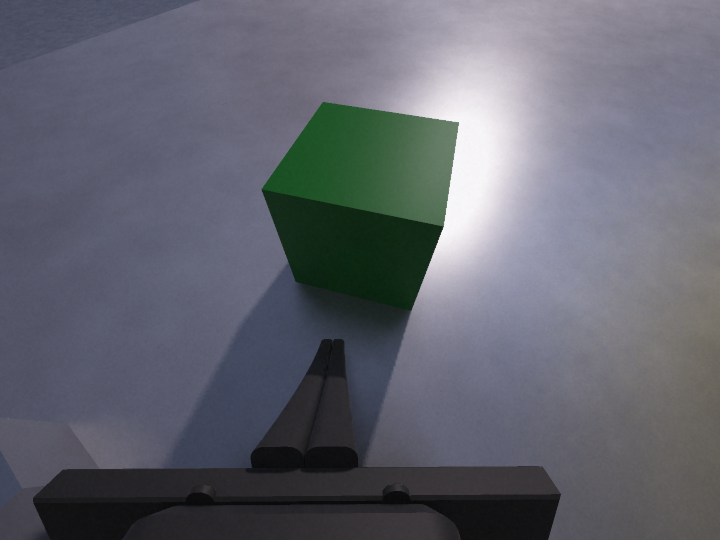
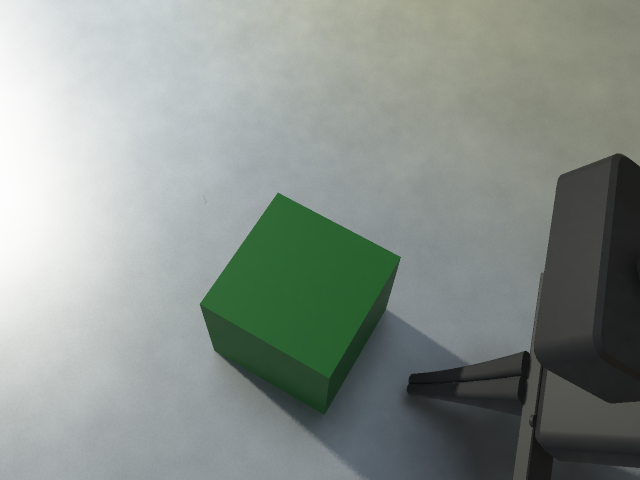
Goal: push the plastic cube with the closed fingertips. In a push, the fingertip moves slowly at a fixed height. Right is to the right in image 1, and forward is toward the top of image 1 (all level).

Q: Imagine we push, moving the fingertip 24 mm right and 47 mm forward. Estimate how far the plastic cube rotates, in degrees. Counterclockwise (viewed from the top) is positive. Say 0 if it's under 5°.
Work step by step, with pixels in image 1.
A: The push goes from (333, 342) to (384, 252).
In image 1, it goes mostly up.
The center of mass is at (368, 210). Projected to the push's height, it's at (367, 240).
The push's line passes right of the center of mass.
Pushing up, right of the center of mass, turns it counterclockwise.
Answer: 21

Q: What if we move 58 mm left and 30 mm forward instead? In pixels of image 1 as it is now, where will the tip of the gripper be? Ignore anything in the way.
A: (212, 280)
